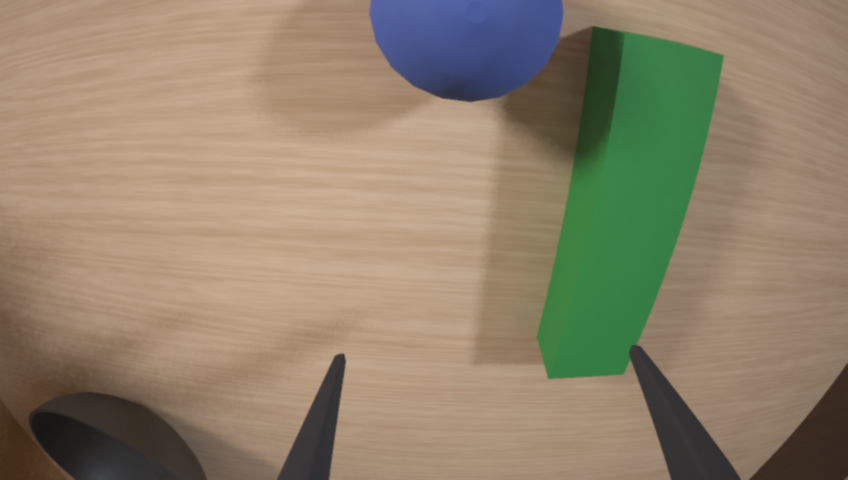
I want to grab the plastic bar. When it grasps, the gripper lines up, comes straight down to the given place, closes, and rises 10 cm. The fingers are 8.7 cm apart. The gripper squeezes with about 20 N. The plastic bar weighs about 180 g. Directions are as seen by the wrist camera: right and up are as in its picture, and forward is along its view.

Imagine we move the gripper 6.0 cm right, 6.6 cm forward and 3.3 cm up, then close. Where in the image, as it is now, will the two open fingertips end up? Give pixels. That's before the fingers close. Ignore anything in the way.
(508, 244) and (678, 242)

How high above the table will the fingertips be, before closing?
0.7 cm

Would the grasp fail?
No

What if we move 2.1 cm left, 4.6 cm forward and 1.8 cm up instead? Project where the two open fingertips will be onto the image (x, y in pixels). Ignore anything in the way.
(313, 281) and (532, 280)

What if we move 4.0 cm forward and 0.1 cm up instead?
(363, 328) and (585, 324)
